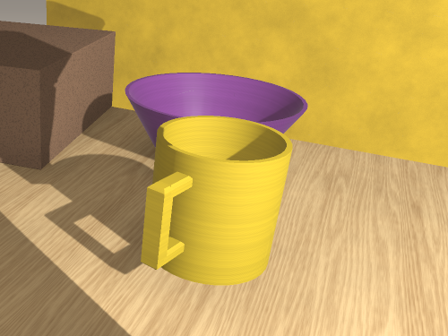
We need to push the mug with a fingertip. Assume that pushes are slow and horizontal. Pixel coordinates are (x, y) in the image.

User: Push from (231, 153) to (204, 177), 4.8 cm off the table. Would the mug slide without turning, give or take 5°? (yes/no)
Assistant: no
